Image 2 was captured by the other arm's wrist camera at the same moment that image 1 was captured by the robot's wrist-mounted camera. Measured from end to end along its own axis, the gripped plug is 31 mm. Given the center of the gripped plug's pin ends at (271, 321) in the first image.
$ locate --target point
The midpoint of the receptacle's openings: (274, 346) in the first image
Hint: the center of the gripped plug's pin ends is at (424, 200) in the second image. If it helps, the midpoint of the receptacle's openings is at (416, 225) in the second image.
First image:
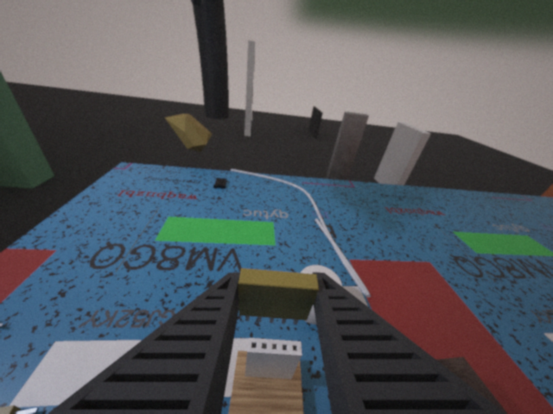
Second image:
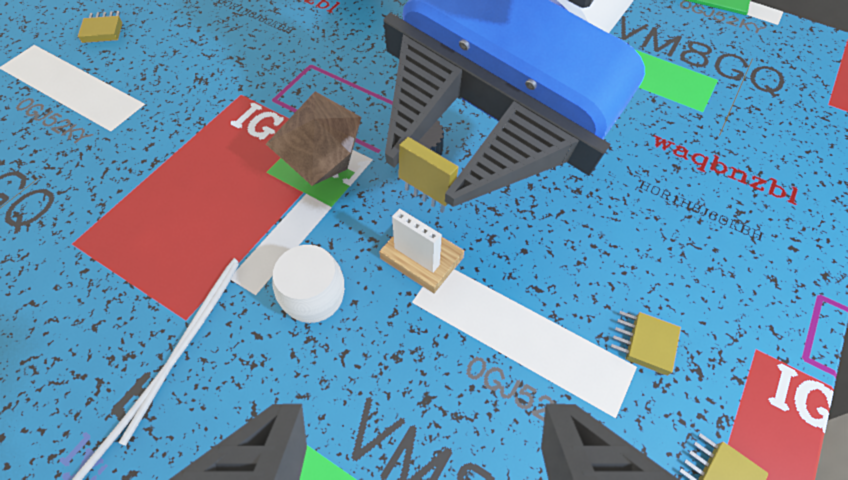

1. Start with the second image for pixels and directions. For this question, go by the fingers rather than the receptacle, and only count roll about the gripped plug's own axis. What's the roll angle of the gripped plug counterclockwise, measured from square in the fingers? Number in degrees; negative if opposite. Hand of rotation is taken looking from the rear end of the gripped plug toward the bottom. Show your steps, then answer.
Across its bottom, its midline runs from (405, 188) to (443, 212)
Square in the fingers, that would run from (405, 189) to (443, 211)
So it's rolled about 1° clockwise
Final answer: -1

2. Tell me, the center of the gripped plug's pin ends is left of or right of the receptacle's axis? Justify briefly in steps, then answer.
Bottom at (424, 200), receptacle at (416, 225)
Gap along the axis ≈ 24.6 mm
Pushed straight in, it lands at (424, 229)
Its miss has a component of 7.5 px right
Scale that way ≈ 1.97 px/mm
Offset = 7.5 / 1.97 = 3.8 mm
Final answer: right

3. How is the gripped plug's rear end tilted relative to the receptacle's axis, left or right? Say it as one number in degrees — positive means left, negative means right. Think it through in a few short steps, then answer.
Bottom at (424, 200)
30 mm back along its center line: (428, 156)
If it were straight, that would be at (425, 158)
The difference has a component of 3.5 px right
At about 2.39 px/mm, that's 3.5 / 2.39 = 1.5 mm
Its rear end leans asin(1.5 / 30) = 3° that way, so its bottom points left
Final answer: -3

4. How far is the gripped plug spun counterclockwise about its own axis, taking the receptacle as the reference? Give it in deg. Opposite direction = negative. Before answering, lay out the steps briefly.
Across its bottom, its midline runs from (405, 188) to (443, 212)
Matched to the receptacle, that would run from (405, 188) to (443, 212)
So it's rolled about 0°
Final answer: 0

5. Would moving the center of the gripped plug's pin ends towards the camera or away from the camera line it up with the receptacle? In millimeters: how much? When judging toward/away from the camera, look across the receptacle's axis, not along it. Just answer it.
2.1 mm away

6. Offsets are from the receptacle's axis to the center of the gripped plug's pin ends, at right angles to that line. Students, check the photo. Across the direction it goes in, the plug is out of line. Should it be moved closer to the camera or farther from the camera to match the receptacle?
Farther

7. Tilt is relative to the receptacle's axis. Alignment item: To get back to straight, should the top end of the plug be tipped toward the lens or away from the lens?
The top end should be tipped 2° toward the lens.

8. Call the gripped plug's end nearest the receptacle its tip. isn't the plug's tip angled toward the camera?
yes
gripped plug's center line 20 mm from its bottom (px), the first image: (276, 295)
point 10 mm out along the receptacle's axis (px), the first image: (277, 336)
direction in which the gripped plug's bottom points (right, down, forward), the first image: [-0.10, 0.79, 0.60]
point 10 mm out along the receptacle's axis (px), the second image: (416, 214)
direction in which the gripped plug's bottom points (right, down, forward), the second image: [-0.06, 0.55, 0.83]
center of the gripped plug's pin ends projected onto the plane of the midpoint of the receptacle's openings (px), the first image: (266, 347)

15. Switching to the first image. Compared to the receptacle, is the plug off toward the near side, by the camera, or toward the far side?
Toward the near side, 1.5 mm.

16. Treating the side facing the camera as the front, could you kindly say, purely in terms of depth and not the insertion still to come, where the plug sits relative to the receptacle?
In front of it

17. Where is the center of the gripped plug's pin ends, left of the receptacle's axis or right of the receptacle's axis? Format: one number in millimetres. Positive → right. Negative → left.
-4.1

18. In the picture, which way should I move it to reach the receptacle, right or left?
right
